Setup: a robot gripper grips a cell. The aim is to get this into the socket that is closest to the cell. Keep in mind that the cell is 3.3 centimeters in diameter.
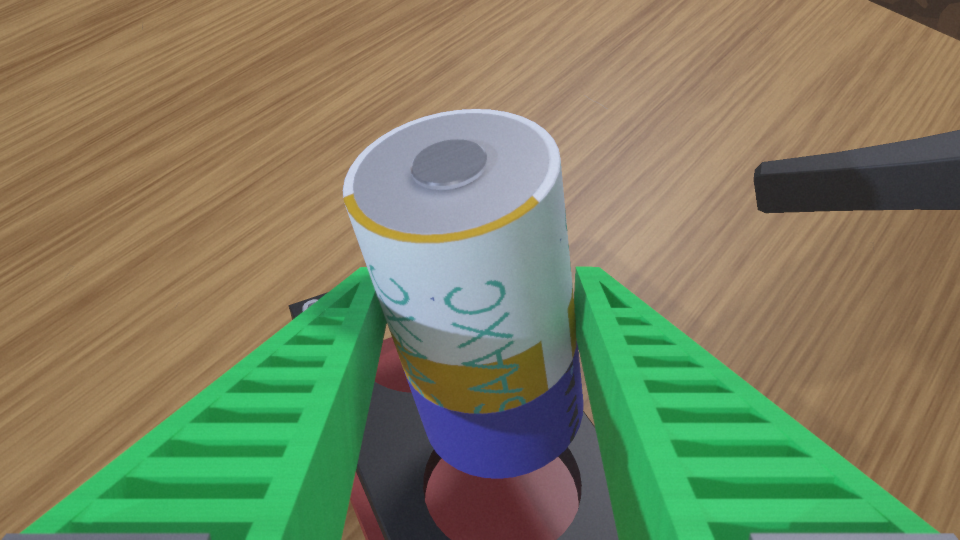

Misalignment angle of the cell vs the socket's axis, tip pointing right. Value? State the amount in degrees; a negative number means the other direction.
9
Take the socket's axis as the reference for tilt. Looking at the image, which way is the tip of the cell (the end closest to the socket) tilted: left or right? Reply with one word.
right
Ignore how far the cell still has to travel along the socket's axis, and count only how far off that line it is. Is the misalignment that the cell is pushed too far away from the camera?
Yes
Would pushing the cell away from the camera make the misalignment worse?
Yes
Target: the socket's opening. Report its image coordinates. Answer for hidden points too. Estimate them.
(502, 480)
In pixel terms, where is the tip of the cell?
(502, 407)
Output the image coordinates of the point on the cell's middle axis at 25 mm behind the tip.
(485, 327)
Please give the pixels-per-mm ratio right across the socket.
4.6
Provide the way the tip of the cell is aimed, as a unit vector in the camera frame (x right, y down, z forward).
[0.15, 0.72, 0.68]
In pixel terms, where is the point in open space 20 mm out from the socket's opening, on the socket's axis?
(504, 428)
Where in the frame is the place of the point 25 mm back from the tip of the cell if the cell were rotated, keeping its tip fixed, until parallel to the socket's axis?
(505, 327)
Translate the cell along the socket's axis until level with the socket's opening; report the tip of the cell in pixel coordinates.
(501, 456)
